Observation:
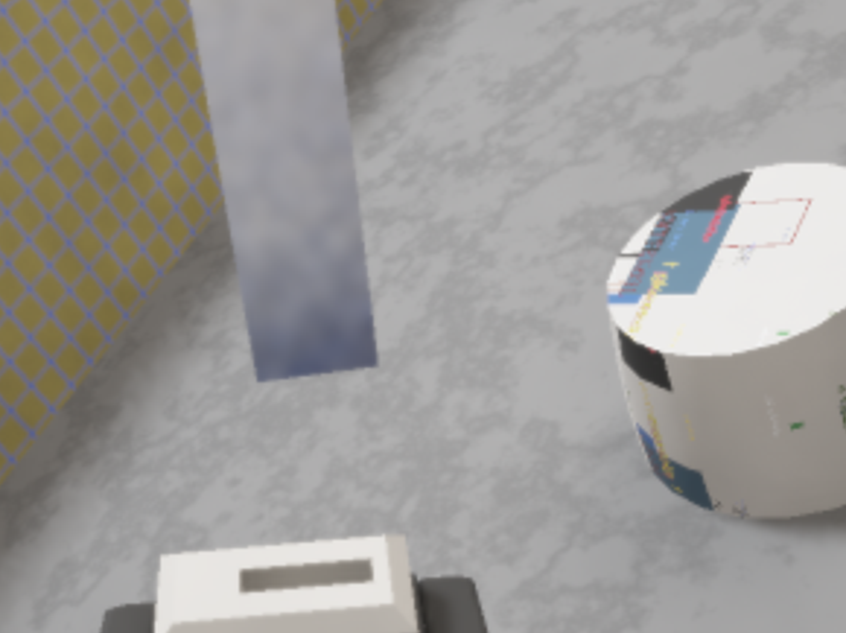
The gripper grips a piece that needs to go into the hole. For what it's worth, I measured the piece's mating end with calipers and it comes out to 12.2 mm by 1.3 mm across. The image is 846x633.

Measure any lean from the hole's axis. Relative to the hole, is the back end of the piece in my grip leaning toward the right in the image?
No
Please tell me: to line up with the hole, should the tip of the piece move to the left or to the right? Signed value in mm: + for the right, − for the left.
-3
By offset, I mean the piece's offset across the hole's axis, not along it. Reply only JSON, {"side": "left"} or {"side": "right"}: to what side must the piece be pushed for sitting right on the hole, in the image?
{"side": "left"}
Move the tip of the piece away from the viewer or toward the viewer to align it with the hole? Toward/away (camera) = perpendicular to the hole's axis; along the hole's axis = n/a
toward
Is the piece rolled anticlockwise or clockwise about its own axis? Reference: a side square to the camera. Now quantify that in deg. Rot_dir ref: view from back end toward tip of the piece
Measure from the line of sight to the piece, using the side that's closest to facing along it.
clockwise, 2°
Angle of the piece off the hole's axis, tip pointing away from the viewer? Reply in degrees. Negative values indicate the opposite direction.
-10
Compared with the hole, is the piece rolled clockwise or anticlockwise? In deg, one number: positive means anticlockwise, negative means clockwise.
1
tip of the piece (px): [317, 373]
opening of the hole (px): [306, 575]
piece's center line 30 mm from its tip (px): [272, 65]
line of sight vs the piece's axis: 65°
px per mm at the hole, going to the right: 9.2
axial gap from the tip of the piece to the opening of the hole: 24 mm
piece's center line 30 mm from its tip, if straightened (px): [289, 82]
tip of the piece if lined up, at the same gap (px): [285, 402]
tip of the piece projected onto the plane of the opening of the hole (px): [334, 545]
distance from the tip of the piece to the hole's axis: 5 mm
